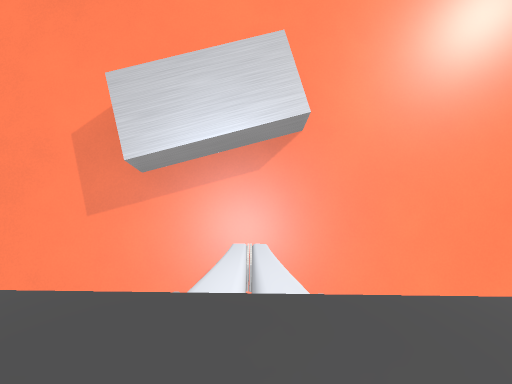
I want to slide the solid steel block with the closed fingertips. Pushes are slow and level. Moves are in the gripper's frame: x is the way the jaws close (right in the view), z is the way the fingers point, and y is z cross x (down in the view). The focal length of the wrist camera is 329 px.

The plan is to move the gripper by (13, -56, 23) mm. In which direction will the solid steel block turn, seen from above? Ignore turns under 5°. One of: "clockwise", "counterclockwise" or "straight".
counterclockwise

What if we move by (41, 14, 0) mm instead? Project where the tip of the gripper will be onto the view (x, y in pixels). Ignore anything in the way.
(349, 289)
